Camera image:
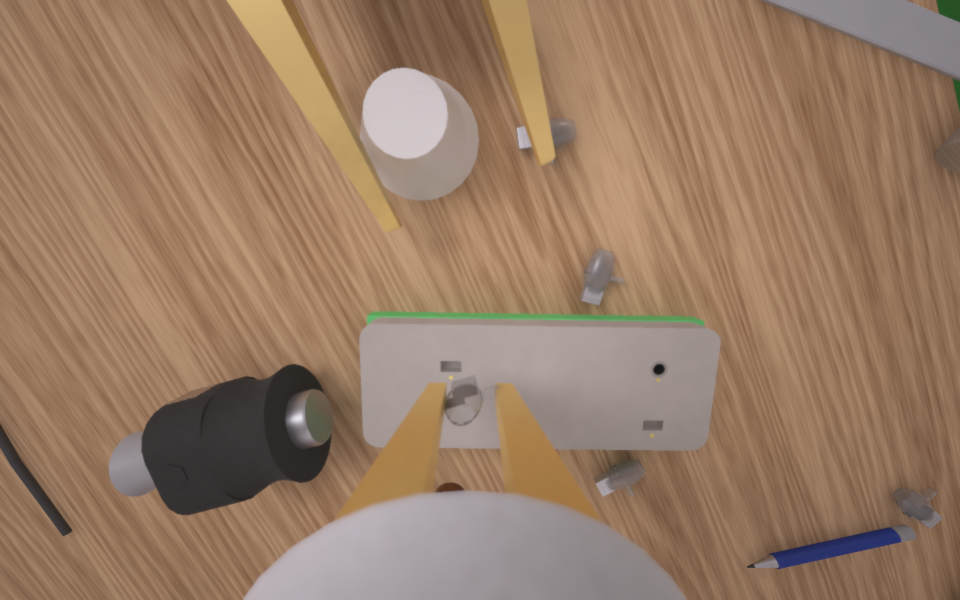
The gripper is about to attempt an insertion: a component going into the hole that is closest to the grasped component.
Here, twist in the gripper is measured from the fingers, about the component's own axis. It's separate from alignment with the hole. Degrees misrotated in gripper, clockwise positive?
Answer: -18°
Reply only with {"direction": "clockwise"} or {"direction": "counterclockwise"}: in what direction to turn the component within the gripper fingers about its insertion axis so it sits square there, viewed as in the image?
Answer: {"direction": "clockwise"}
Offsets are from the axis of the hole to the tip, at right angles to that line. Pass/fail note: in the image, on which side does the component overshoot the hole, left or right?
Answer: Right
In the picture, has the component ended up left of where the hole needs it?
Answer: No
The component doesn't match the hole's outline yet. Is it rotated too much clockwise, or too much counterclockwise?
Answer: It's rotated too much counterclockwise.
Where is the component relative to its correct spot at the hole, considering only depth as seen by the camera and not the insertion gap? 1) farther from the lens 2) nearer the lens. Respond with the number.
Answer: 2
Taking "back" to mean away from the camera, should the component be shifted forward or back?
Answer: back
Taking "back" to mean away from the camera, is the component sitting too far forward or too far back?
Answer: too far forward
